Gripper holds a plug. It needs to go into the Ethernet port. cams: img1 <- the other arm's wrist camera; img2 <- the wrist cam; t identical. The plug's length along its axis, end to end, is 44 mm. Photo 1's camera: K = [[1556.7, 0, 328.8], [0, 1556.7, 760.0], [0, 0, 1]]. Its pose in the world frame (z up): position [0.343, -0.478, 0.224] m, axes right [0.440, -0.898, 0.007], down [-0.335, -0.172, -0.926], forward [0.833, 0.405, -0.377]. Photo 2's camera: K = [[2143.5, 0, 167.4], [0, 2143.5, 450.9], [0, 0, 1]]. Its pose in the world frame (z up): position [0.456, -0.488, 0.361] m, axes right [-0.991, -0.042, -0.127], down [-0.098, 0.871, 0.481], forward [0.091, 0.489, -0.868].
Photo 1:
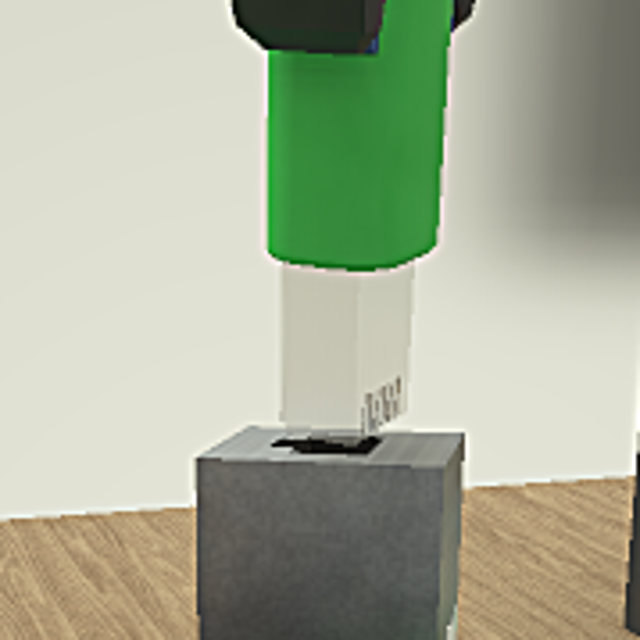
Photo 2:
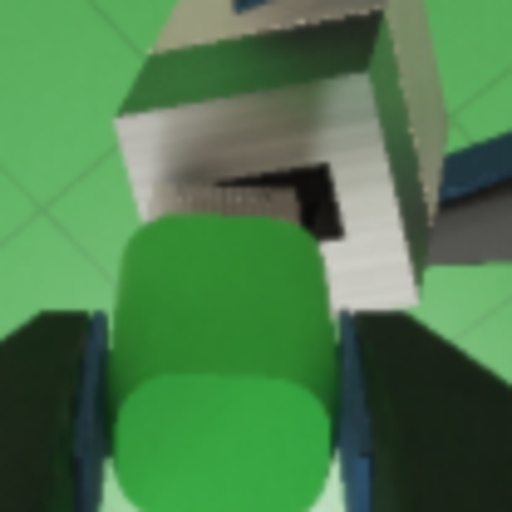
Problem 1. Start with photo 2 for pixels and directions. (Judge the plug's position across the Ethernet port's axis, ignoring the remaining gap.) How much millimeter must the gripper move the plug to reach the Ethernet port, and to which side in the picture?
3.2 mm to the right
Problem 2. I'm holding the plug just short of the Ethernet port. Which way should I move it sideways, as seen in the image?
Right.
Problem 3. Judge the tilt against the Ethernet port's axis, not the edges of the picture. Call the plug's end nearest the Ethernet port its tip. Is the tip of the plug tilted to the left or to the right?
The tip is tilted to the left.
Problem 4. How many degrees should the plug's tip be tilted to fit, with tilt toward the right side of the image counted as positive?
7°
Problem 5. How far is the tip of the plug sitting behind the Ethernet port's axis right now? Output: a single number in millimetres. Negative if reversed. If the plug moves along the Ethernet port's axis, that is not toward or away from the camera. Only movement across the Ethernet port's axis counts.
1.8
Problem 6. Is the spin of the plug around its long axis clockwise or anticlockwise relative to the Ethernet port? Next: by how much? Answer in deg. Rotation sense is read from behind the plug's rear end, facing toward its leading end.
clockwise, 17°
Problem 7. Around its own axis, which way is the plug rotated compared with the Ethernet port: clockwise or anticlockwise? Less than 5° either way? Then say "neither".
clockwise
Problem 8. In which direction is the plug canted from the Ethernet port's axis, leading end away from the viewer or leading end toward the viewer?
away
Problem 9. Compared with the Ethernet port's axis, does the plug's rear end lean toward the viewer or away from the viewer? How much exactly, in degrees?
toward, 7°
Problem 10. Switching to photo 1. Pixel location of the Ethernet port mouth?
(338, 444)
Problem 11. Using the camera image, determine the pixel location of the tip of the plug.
(347, 425)
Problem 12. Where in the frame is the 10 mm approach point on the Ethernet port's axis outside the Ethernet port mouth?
(340, 326)
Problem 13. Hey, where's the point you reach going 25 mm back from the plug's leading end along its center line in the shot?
(357, 125)
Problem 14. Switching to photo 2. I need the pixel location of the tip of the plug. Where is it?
(222, 223)
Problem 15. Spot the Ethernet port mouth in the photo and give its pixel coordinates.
(267, 212)
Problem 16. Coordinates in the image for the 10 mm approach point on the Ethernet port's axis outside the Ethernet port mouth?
(250, 263)
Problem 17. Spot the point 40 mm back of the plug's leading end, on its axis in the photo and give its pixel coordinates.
(222, 425)
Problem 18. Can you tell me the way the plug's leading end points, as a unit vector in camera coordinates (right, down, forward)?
[0.02, -0.42, 0.91]
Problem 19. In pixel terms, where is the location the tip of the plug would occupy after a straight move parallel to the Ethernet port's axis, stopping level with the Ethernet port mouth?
(224, 217)
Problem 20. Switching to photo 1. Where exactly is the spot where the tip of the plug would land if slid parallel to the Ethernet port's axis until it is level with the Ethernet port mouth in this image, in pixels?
(346, 439)
